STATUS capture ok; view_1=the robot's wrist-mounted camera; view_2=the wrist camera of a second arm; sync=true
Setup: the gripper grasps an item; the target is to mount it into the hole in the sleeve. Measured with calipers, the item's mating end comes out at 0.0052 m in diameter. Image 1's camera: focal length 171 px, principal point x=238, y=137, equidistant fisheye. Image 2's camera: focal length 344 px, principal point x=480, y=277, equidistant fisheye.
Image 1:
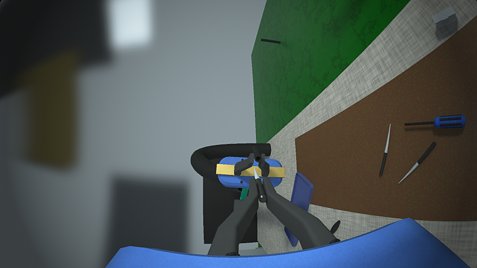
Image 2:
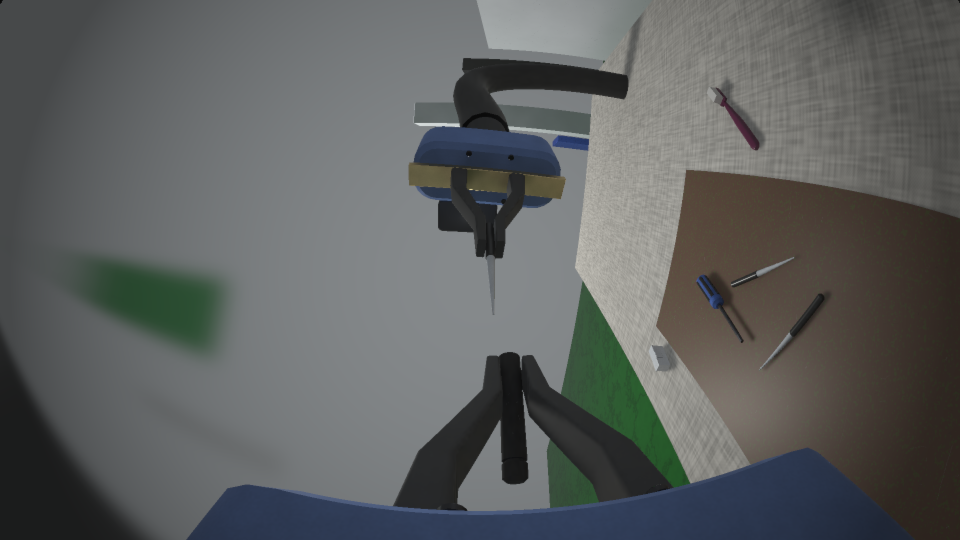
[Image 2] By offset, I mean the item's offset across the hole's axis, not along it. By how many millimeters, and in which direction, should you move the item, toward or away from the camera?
5.1 mm away from the camera
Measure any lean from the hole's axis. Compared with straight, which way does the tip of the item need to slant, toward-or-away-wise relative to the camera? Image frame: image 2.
Away from the camera
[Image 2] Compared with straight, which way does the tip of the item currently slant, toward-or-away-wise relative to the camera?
Toward the camera
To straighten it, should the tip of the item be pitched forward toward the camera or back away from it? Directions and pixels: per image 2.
The tip should be pitched back away from the camera.
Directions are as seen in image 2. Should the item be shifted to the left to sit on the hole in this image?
No
